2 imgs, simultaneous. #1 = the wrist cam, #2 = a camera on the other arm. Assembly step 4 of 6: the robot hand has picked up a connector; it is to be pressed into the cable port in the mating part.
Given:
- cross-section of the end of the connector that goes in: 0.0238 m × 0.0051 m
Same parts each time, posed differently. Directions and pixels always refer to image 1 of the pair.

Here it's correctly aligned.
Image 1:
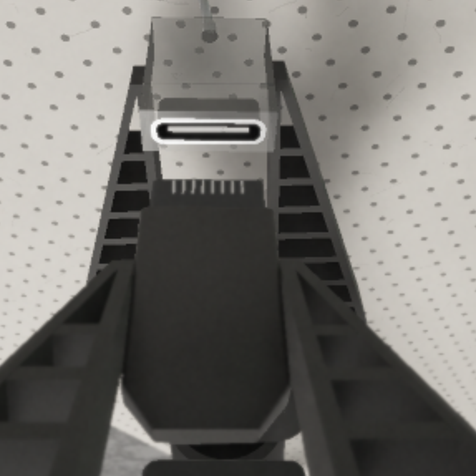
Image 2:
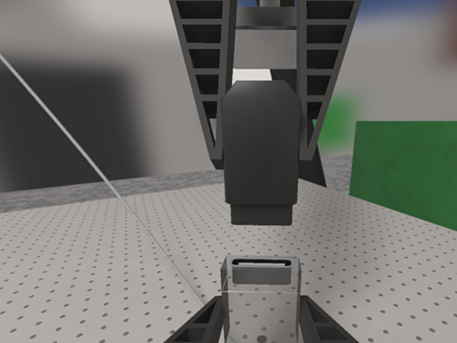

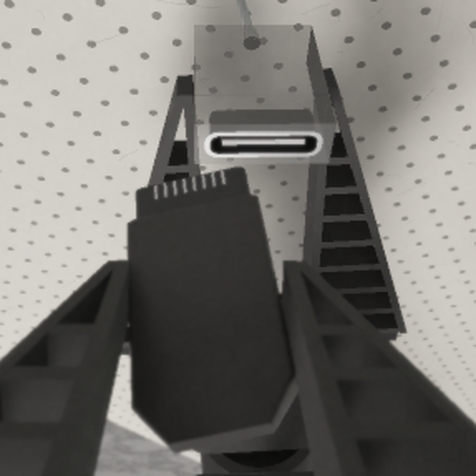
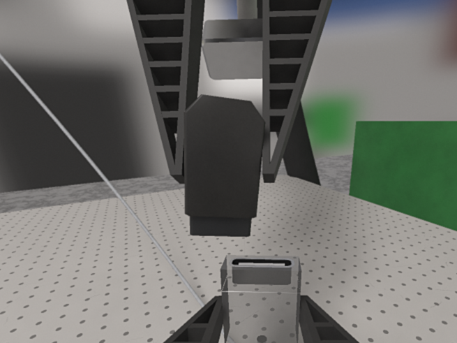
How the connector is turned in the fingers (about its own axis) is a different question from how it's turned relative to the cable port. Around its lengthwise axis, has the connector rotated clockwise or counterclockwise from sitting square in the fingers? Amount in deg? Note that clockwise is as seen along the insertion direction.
Counterclockwise, 11.7°

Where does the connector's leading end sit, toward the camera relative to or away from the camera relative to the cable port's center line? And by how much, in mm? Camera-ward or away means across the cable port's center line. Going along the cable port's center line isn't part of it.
Toward, 1.9 mm

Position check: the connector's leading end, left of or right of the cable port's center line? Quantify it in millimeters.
Left, 16.5 mm

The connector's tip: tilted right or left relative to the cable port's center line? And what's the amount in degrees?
Left, 5.5°
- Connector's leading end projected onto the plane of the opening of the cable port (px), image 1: (191, 143)
